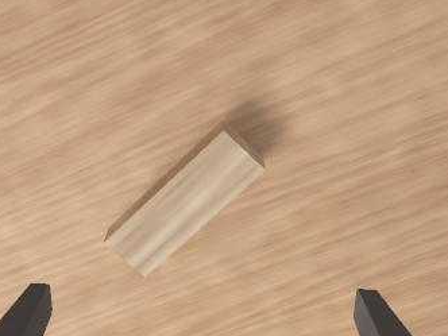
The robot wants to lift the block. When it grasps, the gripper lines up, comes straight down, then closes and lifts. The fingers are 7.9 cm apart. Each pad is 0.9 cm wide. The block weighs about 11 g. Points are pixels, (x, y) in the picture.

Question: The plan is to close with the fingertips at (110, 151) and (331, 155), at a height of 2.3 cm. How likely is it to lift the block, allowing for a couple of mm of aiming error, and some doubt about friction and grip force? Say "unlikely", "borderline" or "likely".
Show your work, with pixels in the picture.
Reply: Way in: clear.
Between the pads: nothing. They close 1.1 cm short of it.
Answer: unlikely
